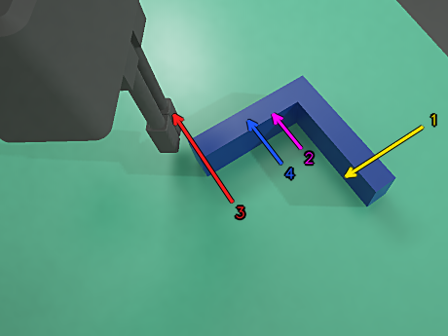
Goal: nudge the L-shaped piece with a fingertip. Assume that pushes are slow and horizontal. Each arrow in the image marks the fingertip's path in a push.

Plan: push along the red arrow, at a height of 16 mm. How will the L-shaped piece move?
It slides, and turns clockwise by about 35° (seen from above).
